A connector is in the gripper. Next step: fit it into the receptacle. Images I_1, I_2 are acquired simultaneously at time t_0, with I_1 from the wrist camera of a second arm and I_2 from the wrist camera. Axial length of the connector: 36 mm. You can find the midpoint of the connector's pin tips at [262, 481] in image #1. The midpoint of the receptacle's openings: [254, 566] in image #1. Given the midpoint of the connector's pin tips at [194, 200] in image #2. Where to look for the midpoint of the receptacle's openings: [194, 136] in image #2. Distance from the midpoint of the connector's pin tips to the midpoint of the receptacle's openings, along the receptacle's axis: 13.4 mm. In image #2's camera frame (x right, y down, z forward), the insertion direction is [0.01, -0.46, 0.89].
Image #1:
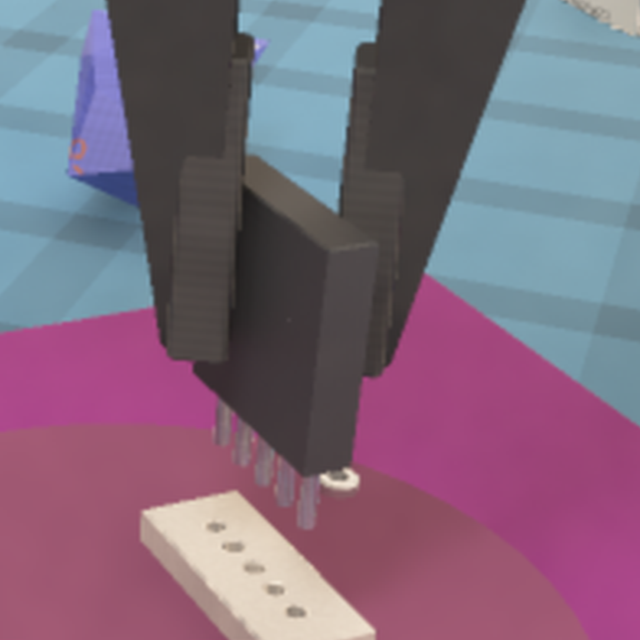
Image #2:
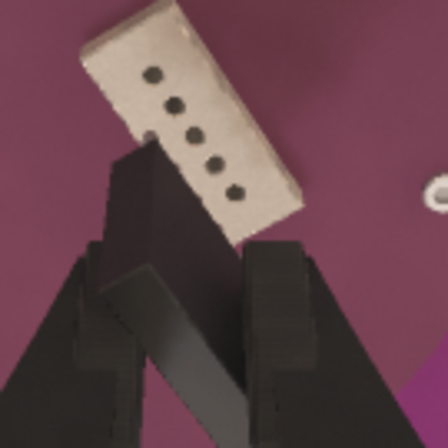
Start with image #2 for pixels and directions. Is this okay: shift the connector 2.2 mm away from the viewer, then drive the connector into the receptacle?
No. That move goes the wrong way. Shift the connector 2.2 mm toward the viewer. Then push it straight in.
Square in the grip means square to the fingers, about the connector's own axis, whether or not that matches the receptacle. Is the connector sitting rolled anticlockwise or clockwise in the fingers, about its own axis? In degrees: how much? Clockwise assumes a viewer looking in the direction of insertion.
31.9° anticlockwise
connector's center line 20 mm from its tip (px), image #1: [277, 329]
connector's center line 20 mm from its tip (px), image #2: [195, 288]
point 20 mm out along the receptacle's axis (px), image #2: [194, 210]
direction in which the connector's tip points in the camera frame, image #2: [0.01, -0.46, 0.89]
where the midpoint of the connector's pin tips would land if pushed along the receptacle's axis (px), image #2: [194, 151]
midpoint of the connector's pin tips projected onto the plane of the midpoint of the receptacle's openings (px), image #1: [253, 576]
